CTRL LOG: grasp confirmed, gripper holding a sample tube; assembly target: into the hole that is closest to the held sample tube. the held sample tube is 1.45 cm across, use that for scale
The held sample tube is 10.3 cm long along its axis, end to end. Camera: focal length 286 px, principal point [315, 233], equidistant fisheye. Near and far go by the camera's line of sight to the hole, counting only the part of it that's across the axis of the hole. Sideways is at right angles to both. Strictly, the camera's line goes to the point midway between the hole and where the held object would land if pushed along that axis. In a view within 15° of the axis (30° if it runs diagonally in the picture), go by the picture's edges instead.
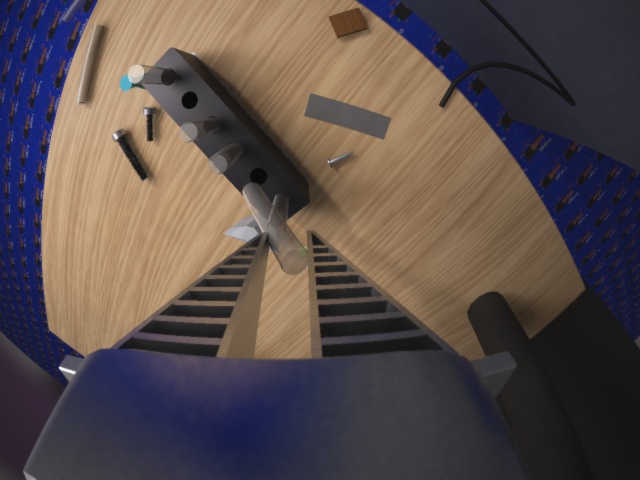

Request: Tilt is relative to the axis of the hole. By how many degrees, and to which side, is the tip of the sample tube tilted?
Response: 19° to the left

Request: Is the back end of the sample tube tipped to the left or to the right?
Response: right
